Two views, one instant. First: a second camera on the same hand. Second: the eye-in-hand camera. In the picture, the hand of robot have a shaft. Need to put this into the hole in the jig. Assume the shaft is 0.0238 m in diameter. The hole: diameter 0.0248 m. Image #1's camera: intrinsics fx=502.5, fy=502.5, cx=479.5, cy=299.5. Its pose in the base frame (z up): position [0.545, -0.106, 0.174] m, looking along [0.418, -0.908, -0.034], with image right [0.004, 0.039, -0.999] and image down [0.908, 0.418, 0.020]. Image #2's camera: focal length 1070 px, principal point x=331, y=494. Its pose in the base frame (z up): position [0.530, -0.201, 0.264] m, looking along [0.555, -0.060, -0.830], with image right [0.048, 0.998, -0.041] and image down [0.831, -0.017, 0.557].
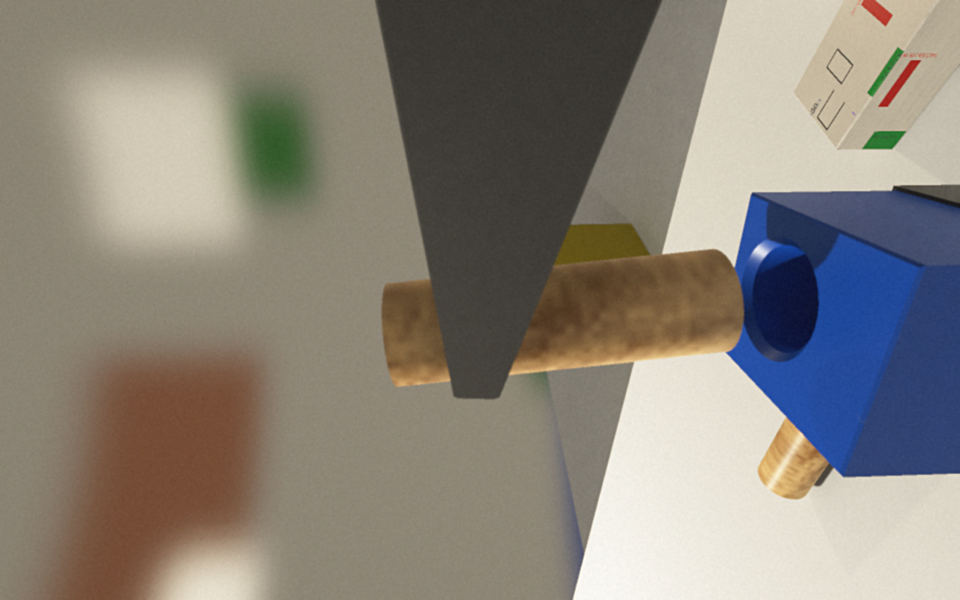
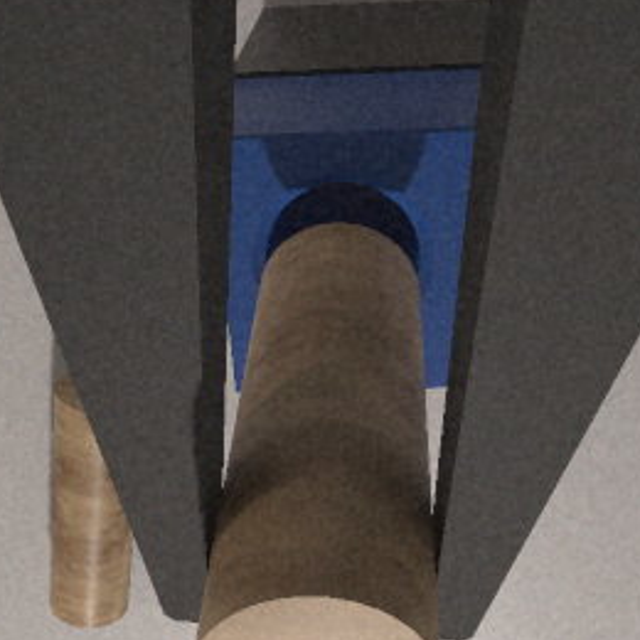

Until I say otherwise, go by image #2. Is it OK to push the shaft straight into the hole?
No. Swing the shaft's back end 5° toward the camera, pivoting on its tip. Then push it straight in.
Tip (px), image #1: x=716, y=300
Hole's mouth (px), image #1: x=774, y=299
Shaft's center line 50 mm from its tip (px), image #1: x=499, y=323
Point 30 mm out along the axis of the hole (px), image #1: x=646, y=301
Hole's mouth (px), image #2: x=342, y=263
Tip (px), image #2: x=339, y=297
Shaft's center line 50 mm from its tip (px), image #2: x=326, y=516
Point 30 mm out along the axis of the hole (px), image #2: x=335, y=346
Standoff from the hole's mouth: 13.7 mm
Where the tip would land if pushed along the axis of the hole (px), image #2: x=342, y=262
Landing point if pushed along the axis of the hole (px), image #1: x=774, y=299
